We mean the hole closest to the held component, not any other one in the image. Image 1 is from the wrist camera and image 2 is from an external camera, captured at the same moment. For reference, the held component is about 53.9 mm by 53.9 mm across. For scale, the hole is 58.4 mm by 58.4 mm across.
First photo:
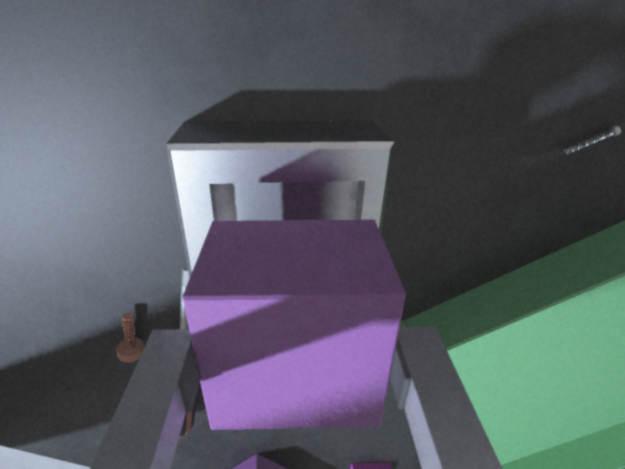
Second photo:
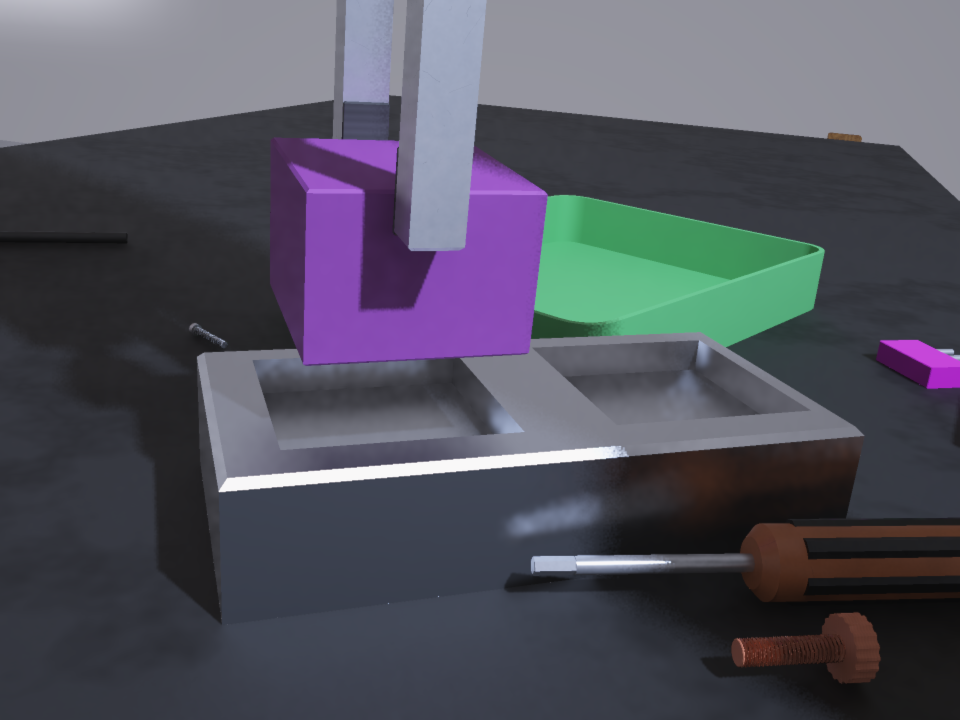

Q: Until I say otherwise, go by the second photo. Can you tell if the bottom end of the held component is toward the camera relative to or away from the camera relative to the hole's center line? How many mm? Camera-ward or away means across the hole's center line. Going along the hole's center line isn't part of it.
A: 1.7 mm away
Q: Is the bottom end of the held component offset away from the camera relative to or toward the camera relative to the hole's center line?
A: Away
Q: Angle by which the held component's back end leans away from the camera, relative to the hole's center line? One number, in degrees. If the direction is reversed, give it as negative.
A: -3
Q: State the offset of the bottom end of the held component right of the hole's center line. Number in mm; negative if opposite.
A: 2.4
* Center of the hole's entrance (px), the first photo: [288, 248]
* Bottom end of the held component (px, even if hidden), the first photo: [294, 283]
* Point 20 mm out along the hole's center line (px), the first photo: [291, 277]
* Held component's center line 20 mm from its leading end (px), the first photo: [294, 321]
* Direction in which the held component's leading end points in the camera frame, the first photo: [-0.02, -0.51, 0.86]
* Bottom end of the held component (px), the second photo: [391, 318]
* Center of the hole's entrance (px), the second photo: [379, 393]
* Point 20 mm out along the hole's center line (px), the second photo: [382, 320]
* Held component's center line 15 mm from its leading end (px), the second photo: [395, 262]
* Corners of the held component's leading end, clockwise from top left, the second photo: [273, 286], [458, 282], [524, 354], [305, 366]
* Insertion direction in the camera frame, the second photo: [-0.07, 0.94, 0.34]
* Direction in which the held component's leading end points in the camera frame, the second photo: [-0.09, 0.92, 0.39]
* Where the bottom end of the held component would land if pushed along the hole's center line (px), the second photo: [388, 391]
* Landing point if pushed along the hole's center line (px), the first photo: [291, 253]
